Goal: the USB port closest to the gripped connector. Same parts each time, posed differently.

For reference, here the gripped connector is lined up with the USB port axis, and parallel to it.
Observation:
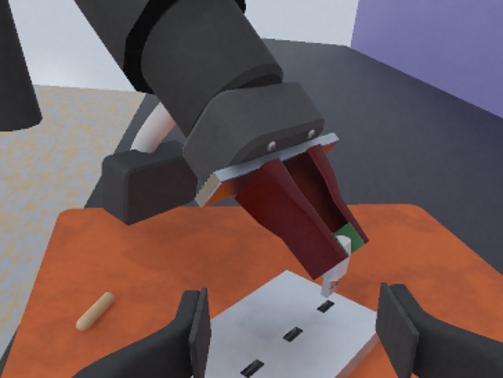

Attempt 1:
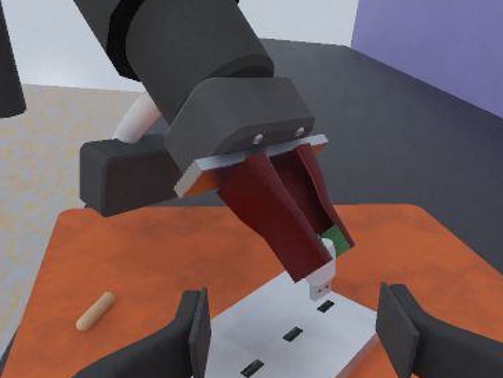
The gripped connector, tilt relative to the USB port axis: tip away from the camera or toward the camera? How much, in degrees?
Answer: 6 degrees away
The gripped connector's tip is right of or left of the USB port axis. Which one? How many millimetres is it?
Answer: 4.4 mm left
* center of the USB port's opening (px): [325, 306]
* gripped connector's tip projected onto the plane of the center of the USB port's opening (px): [316, 313]

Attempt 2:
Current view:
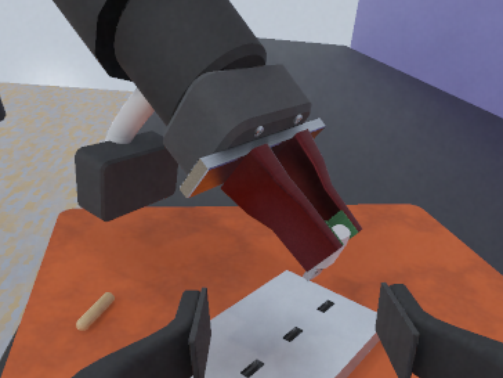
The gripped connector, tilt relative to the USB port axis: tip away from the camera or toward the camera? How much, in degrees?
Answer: 8 degrees away
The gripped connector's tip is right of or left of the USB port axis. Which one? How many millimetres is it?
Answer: 11.4 mm left
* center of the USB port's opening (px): [325, 306]
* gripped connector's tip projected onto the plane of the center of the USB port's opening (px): [305, 304]

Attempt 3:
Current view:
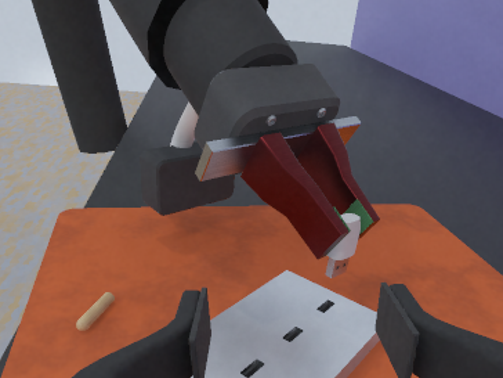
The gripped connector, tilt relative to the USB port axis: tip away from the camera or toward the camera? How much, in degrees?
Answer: 0 degrees
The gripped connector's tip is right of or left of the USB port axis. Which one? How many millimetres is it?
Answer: 1.2 mm right
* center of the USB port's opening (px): [325, 306]
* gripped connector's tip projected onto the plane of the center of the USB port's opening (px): [327, 308]

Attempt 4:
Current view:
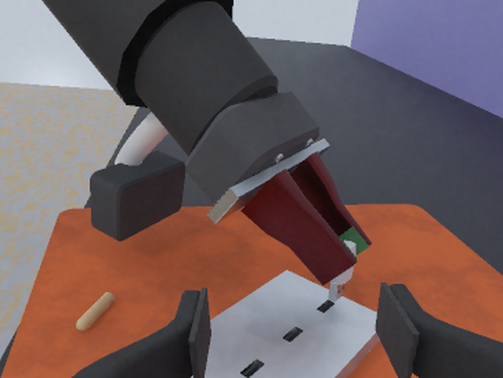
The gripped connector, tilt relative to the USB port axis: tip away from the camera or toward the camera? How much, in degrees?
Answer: 5 degrees toward
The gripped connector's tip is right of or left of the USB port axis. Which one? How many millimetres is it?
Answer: 4.4 mm right
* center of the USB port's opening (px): [325, 306]
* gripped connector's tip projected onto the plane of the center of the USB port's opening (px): [334, 304]

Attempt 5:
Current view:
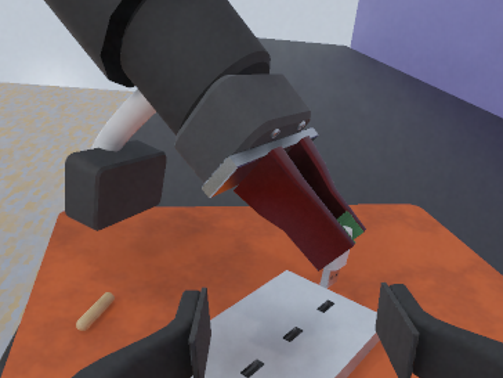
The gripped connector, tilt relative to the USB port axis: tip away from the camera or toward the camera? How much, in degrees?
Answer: 5 degrees toward
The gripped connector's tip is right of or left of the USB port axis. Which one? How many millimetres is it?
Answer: 1.4 mm left
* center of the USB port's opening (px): [325, 306]
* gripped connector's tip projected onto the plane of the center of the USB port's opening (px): [323, 304]

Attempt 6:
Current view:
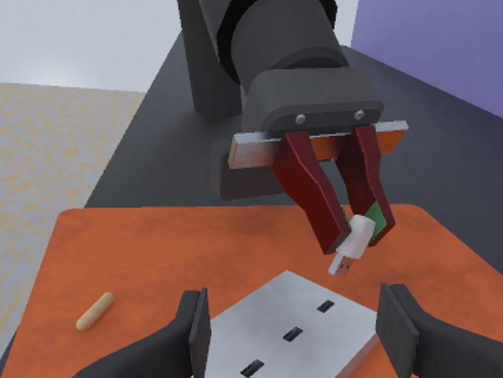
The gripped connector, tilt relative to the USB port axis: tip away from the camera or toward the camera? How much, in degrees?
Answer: 15 degrees toward
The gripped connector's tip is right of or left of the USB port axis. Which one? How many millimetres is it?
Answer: 1.9 mm right
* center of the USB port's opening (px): [325, 306]
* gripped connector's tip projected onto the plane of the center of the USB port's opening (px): [329, 307]

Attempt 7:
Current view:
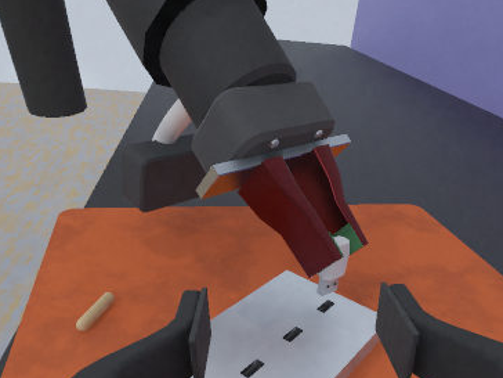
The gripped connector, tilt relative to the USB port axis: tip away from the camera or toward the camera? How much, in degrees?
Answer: 0 degrees
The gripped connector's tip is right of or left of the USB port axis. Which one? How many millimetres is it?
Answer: 1.4 mm left
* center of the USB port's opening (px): [325, 306]
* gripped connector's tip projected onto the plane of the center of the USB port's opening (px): [324, 303]
